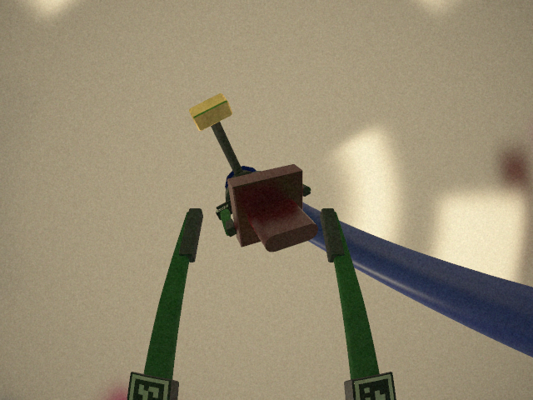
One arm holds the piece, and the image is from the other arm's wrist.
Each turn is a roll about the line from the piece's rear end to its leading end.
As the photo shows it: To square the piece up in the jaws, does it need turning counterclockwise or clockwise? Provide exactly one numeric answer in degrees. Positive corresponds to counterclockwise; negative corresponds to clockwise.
18

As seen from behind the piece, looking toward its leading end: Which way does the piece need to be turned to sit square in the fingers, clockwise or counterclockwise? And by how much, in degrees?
clockwise, 18°
